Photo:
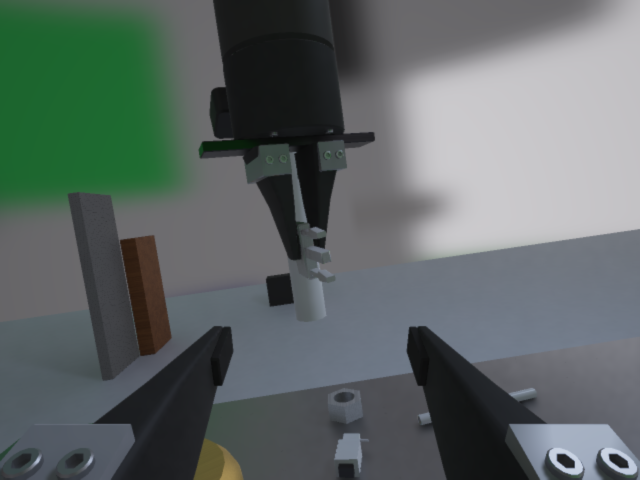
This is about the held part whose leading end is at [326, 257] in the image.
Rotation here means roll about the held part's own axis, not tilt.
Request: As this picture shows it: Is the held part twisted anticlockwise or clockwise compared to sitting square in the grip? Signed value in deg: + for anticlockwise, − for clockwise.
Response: 6
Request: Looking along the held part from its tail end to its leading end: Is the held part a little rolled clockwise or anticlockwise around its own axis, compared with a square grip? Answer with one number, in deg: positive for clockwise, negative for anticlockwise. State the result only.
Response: 6
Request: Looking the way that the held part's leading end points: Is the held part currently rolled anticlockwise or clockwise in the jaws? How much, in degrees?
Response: Clockwise, 6°
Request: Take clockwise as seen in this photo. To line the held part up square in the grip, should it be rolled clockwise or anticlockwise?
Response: Clockwise
